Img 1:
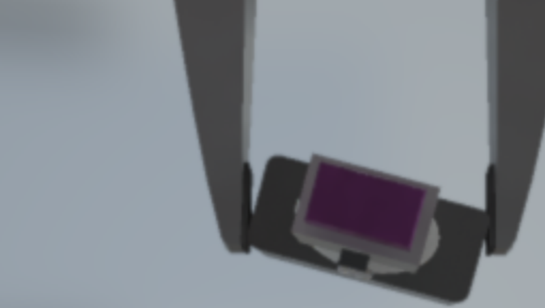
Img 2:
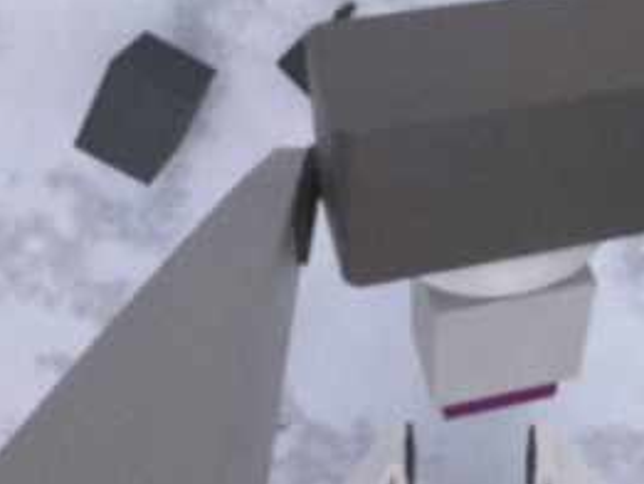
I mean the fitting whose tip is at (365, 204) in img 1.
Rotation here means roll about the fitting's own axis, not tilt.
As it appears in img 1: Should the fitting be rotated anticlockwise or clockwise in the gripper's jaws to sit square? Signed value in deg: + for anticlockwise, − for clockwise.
15
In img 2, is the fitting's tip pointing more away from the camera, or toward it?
Away
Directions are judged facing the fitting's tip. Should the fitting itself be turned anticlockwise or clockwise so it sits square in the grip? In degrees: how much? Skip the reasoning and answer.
15° anticlockwise
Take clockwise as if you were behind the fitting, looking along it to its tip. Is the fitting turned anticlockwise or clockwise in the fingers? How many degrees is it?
15° anticlockwise
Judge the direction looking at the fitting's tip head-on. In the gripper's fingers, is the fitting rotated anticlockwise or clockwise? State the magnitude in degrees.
15° clockwise
